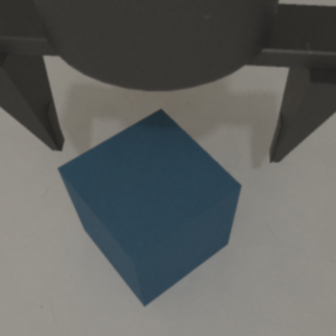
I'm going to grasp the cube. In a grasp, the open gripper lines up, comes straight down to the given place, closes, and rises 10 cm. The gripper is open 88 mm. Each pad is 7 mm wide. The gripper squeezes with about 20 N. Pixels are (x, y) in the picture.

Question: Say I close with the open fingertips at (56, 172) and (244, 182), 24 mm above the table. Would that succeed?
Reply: No.
